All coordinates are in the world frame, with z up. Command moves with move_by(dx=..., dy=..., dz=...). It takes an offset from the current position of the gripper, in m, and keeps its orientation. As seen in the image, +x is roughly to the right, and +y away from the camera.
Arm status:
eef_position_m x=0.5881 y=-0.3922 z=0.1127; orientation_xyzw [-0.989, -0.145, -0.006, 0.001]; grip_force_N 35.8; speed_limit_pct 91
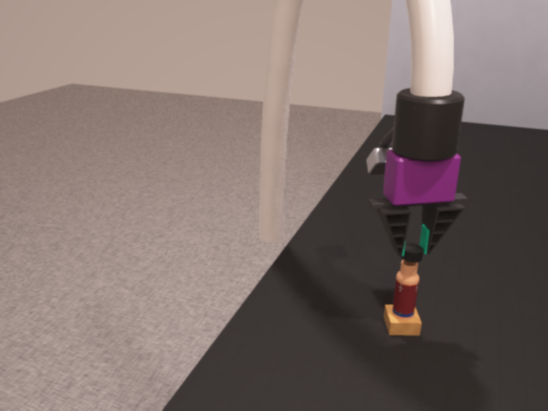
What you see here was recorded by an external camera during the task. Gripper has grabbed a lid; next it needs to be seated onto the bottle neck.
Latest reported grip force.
35.8 N
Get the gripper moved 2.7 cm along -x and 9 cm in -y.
move_by(dx=-0.0270, dy=-0.0900, dz=0.0000)
